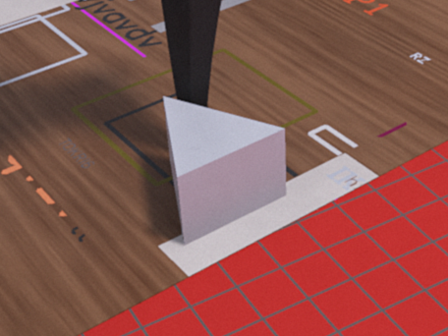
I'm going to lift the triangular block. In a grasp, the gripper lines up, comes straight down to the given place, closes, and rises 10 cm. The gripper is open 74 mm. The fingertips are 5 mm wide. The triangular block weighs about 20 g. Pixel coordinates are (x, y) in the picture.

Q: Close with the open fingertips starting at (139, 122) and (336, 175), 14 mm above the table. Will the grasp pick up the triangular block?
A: Yes.
